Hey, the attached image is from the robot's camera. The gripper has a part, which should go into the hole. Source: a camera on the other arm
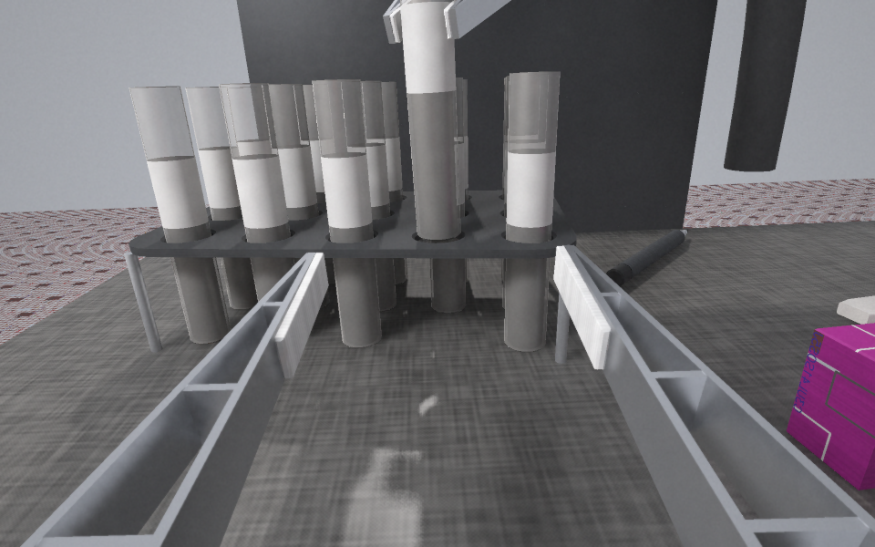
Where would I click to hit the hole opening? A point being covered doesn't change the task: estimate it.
(438, 235)
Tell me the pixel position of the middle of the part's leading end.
(439, 234)
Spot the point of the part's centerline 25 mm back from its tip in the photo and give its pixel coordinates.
(436, 178)
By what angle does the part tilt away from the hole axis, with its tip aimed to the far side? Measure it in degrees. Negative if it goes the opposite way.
3
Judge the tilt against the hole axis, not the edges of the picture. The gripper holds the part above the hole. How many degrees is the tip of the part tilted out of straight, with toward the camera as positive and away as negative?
-3°
